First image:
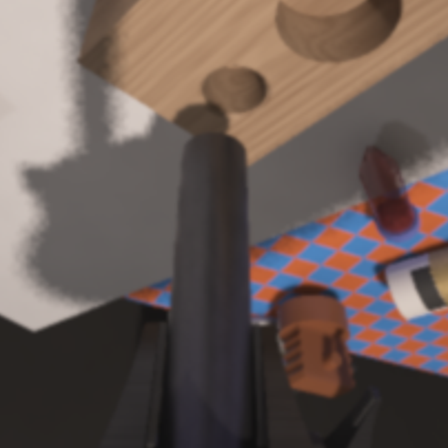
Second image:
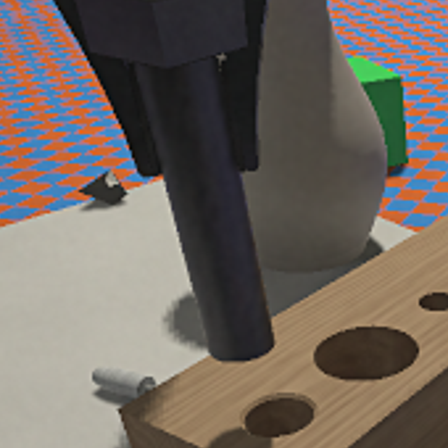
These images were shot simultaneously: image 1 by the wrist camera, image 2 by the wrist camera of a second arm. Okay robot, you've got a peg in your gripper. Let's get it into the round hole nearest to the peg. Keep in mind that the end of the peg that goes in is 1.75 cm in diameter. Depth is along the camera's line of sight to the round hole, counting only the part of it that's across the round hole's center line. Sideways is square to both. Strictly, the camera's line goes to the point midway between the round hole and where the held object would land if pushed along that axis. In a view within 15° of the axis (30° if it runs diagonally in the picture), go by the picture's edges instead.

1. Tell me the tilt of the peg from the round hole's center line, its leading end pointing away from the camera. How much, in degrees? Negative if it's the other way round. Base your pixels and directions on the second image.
0
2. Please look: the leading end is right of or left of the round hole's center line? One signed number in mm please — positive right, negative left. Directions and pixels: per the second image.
-6
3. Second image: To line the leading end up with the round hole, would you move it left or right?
right
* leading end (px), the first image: (214, 154)
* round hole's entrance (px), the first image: (234, 93)
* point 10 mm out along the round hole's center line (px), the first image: (234, 117)
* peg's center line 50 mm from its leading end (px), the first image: (209, 342)
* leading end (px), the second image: (242, 345)
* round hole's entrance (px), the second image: (278, 414)
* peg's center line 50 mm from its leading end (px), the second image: (199, 161)
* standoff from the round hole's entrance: 24 mm
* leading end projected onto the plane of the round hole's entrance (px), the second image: (258, 416)
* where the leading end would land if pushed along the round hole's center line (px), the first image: (215, 93)
